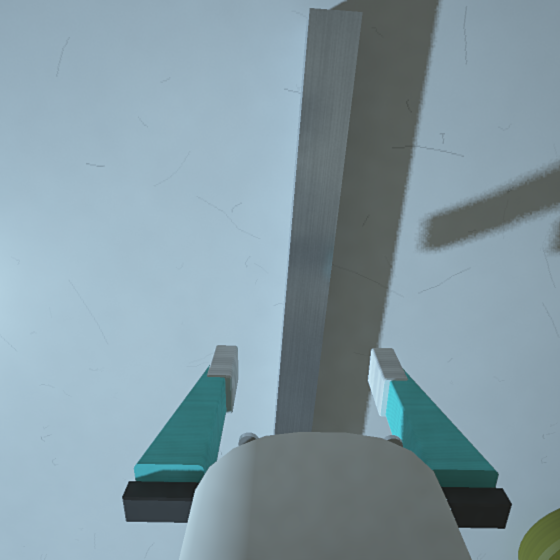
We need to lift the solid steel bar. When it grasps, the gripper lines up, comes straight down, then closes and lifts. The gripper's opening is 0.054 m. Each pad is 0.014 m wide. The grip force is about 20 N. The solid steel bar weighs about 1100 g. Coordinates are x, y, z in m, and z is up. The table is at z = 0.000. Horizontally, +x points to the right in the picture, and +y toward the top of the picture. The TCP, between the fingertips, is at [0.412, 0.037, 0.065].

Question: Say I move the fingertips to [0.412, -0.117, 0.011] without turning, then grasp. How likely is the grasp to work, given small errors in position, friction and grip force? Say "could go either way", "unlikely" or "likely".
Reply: unlikely

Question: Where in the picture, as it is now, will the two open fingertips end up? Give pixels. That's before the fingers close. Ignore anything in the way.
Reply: [255, 521] and [337, 522]
